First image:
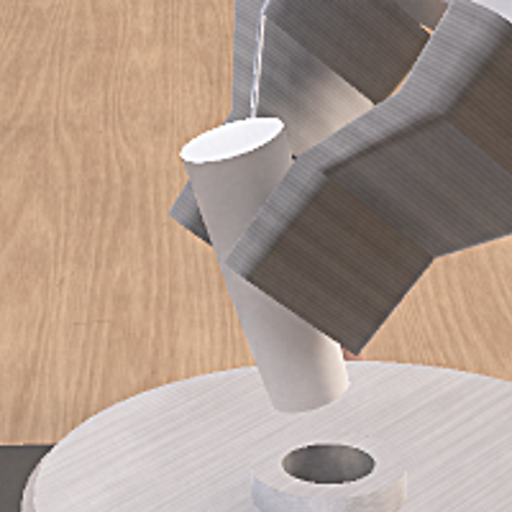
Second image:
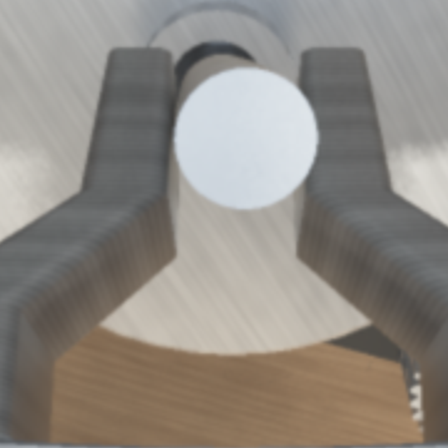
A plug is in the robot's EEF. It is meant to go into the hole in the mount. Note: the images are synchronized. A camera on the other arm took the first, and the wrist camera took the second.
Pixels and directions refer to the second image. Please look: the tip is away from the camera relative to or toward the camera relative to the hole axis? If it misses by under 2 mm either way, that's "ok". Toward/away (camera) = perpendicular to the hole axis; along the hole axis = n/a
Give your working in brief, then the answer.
The second image: tip at (222, 97), hole at (217, 84)
The first image: tip at (310, 392), hole at (328, 463)
Let g be the gap along the axis, d the offset away from the second image's camera, and s the offset to the right in the second image
s ≈ 0.8 mm
In the second image it looks 1.6 mm out along the axis: 0.36 g + 0.93 d - 0.01 s = 1.6
In the first image it looks 10.1 mm out along the axis: 0.9 g + 0.16 d + 0.4 s = 10.1
Solving: g = 11.3 mm, d = -2.7 mm
Answer: toward
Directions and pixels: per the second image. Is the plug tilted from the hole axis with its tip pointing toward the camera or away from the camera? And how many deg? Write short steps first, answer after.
If it were straight, the plug would be seen about 22° from end-on
It's seen about 7° from end-on
Its rear end leans 22 - 7 = 15° toward the camera, so its tip points away from the camera
Answer: away, 15°
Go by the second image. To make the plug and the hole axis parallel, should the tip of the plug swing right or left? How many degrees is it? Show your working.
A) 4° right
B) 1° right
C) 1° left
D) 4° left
Tip at (222, 97)
30 mm back along its center line: (239, 127)
If it were straight, that would be at (218, 198)
The difference has a component of 17.9 px right
At about 9.28 px/mm, that's 17.9 / 9.28 = 1.9 mm
Its rear end leans asin(1.9 / 30) = 4° that way, so its tip points left
Answer: A
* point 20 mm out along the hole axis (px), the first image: (329, 334)
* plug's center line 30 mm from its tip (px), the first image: (249, 196)
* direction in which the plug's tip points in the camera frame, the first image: [0.26, 0.79, 0.55]
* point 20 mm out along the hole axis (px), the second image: (214, 140)
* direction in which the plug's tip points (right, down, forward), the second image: [-0.08, -0.01, 1.00]
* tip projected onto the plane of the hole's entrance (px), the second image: (223, 68)
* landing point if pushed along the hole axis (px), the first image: (310, 463)
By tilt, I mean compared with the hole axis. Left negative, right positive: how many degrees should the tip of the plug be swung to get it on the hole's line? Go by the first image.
-16°
